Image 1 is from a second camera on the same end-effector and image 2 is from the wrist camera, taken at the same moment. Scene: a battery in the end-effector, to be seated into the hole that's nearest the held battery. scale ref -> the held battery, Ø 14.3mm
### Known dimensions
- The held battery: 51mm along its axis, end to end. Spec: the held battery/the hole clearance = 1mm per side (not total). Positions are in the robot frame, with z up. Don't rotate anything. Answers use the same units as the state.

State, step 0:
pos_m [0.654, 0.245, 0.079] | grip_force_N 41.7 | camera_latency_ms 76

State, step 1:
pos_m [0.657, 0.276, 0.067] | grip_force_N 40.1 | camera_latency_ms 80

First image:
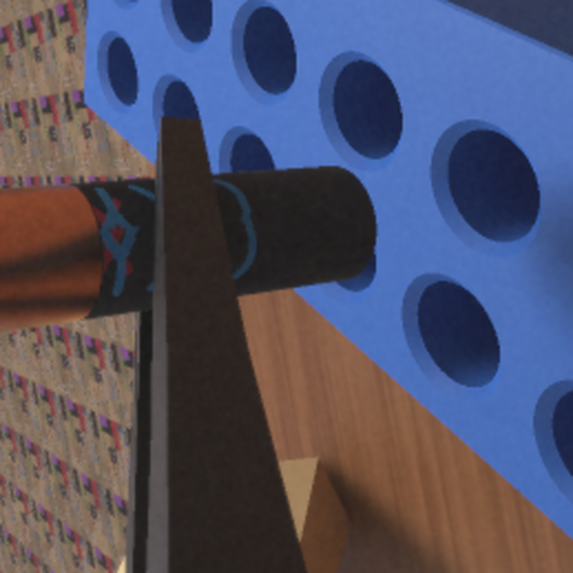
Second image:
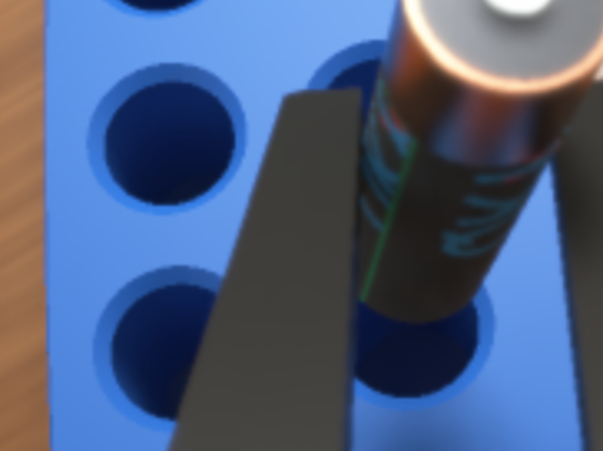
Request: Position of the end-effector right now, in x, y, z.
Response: [0.657, 0.276, 0.067]

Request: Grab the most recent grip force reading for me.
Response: 40.1 N

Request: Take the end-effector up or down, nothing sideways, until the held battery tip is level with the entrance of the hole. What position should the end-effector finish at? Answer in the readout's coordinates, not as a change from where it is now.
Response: [0.657, 0.276, 0.040]
